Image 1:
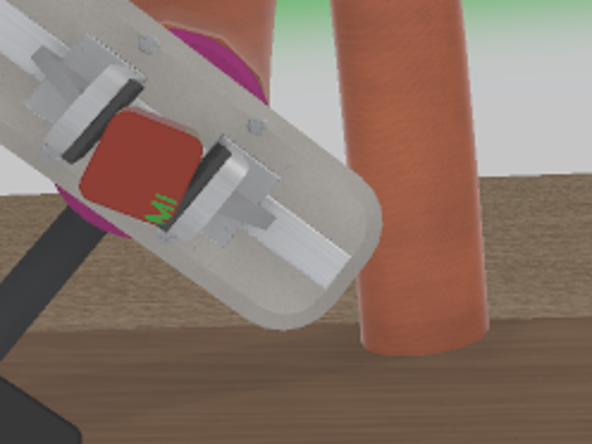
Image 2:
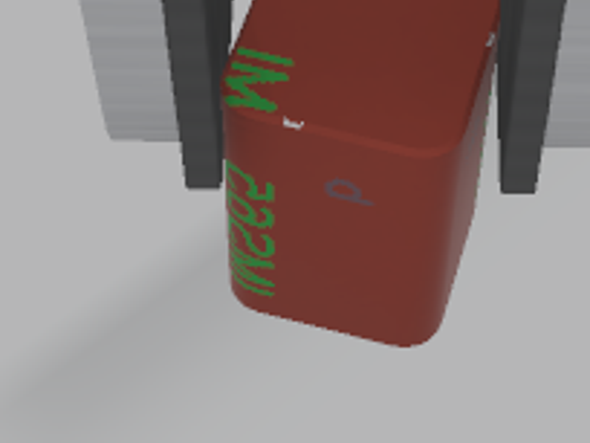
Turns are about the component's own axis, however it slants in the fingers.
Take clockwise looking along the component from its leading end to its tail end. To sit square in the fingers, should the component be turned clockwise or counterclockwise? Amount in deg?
14.8 degrees clockwise
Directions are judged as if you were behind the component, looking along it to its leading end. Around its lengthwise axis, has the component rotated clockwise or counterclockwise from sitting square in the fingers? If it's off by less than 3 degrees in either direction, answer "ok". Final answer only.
clockwise
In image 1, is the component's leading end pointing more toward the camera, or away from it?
toward
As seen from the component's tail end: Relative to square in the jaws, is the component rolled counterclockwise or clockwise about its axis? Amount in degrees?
14.8 degrees clockwise
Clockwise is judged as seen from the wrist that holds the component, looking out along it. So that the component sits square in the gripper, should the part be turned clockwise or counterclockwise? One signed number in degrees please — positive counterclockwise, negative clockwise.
14.8
